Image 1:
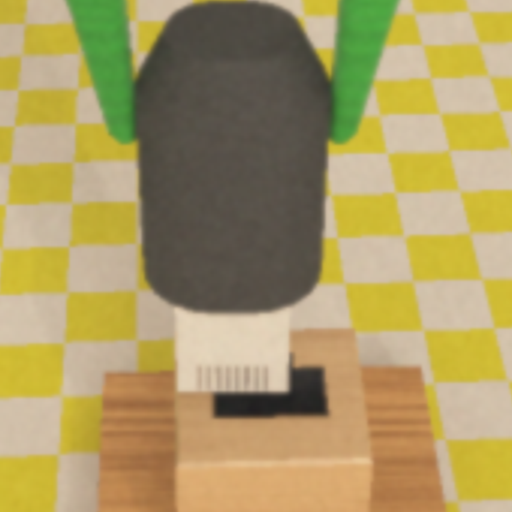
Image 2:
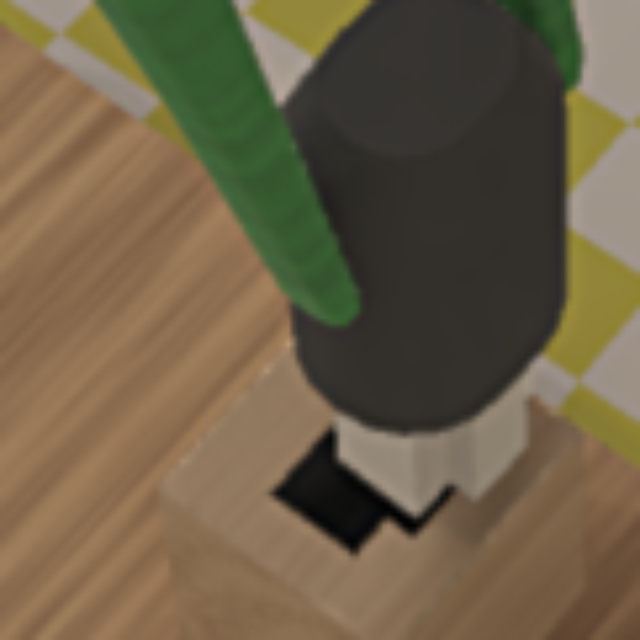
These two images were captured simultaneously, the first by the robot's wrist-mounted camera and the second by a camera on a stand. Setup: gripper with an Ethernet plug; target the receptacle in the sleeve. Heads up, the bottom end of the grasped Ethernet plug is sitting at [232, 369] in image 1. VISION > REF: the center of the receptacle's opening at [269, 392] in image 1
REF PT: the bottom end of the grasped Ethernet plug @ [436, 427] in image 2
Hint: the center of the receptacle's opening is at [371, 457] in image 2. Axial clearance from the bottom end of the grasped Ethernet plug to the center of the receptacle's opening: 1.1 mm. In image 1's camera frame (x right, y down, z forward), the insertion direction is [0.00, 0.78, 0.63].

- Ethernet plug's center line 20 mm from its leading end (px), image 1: [232, 230]
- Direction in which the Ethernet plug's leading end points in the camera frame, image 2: [0.00, 0.57, 0.82]
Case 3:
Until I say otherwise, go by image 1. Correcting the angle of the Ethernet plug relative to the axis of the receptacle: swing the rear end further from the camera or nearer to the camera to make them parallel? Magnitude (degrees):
0.0°
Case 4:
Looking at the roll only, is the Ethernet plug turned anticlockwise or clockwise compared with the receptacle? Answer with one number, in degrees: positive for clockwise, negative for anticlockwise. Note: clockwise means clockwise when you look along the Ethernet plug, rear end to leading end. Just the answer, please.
1.8
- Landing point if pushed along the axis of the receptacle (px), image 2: [436, 435]
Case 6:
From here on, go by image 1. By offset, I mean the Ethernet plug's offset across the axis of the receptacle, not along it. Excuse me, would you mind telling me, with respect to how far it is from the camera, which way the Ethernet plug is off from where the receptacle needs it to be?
Too far from the camera
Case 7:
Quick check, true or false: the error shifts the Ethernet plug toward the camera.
False
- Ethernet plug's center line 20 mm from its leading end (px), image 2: [428, 273]
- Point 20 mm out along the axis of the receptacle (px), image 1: [272, 253]
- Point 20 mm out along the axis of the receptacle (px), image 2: [359, 306]
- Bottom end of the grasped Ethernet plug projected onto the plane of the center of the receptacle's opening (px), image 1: [232, 376]
